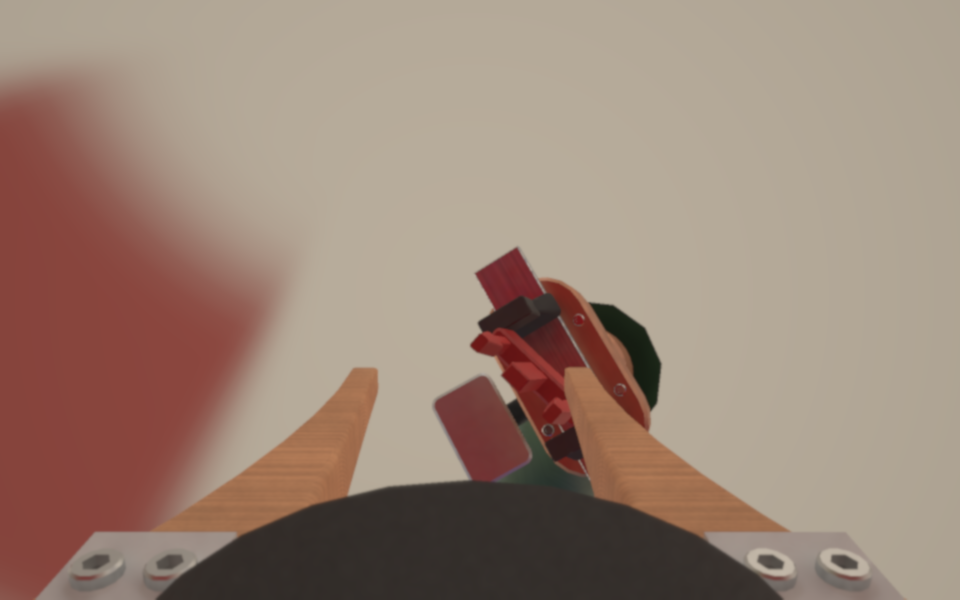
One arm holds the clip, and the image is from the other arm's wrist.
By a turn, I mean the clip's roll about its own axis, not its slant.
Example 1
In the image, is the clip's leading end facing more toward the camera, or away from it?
toward
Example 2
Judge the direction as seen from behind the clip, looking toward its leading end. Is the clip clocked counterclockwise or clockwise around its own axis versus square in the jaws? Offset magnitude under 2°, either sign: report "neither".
clockwise
